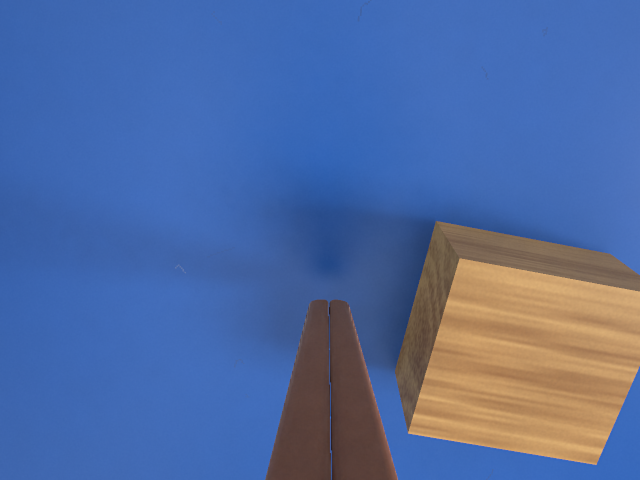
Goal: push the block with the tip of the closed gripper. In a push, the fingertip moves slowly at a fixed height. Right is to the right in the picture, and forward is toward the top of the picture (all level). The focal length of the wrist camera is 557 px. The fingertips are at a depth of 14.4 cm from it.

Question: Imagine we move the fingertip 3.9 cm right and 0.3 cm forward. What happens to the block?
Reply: It slides, and turns clockwise by about 20° (seen from above).

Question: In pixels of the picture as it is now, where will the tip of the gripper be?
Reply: [482, 294]
